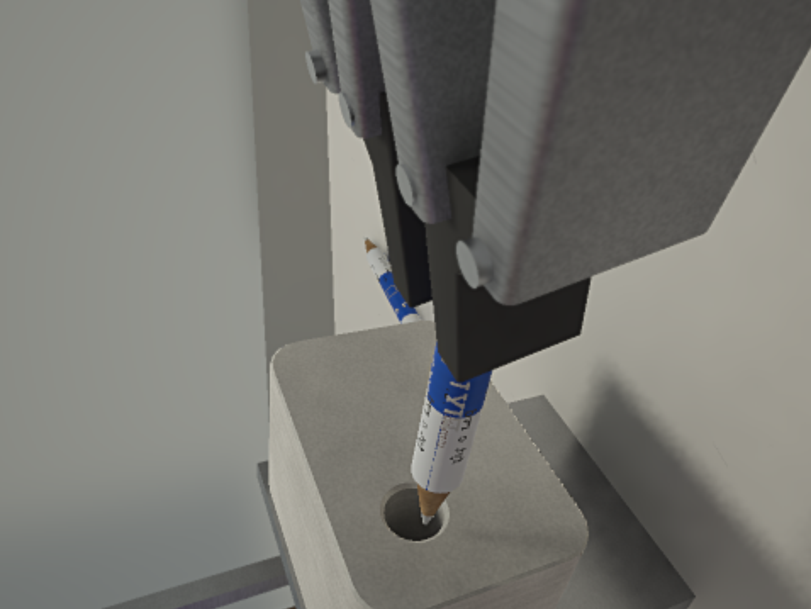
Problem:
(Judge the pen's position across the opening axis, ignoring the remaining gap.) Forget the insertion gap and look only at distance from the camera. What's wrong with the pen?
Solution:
Too close to the camera.
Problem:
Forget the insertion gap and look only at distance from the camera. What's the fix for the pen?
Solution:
Move it away from the camera.
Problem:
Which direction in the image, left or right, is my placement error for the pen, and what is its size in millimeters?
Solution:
Right, 3 mm
